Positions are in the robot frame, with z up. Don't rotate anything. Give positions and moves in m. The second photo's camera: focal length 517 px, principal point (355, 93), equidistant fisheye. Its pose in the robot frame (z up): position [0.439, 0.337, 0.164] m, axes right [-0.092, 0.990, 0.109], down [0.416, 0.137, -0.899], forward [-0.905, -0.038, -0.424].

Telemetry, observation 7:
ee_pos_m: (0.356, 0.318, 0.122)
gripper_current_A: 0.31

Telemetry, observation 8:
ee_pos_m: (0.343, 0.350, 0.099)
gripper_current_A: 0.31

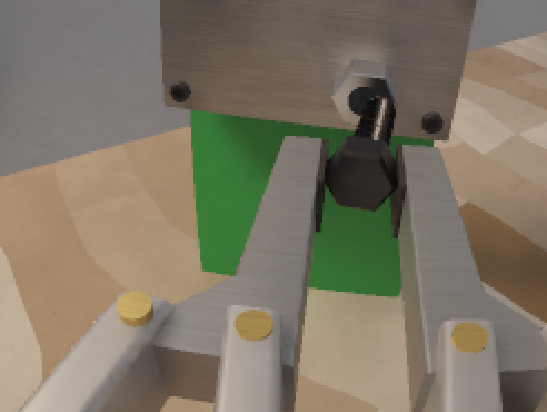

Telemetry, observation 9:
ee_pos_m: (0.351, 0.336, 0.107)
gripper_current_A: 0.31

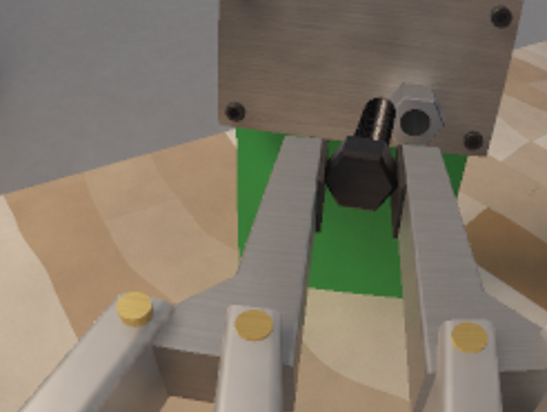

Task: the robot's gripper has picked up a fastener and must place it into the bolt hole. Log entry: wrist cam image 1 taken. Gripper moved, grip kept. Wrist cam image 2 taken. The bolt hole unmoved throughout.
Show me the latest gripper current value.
0.31 A

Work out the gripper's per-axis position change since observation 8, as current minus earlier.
(0.008, -0.014, 0.008)
